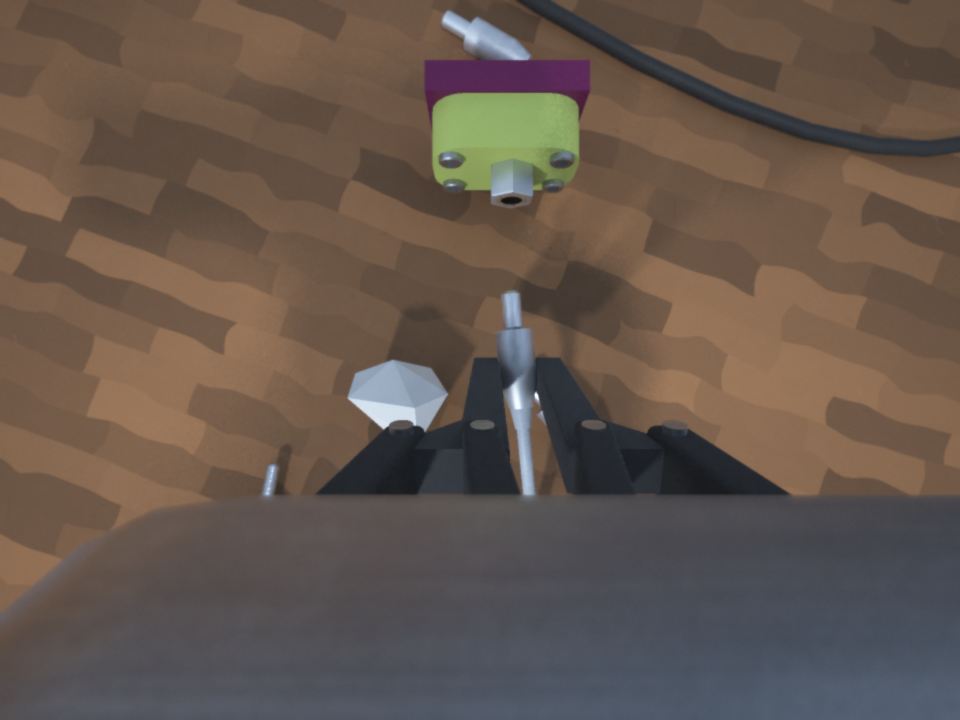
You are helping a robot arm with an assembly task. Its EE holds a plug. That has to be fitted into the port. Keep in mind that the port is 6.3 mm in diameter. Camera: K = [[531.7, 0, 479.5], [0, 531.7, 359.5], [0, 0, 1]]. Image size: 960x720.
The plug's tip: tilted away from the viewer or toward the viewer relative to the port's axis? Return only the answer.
toward
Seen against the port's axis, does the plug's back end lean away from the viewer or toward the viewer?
away
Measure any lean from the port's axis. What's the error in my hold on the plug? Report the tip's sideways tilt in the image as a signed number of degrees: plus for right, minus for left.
-5.1°
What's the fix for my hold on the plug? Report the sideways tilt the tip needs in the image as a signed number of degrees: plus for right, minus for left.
5.1°
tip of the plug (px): (510, 291)
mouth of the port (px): (511, 200)
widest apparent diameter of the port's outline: 22 px
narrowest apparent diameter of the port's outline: 8 px
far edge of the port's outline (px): (511, 204)
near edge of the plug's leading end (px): (510, 290)
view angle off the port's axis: 69.1°
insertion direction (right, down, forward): [0.00, -1.00, 0.07]
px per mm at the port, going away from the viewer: 1.3
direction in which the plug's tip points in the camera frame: [-0.09, -1.00, -0.01]
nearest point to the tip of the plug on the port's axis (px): (511, 291)
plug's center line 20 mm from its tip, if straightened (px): (510, 362)
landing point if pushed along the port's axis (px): (509, 199)
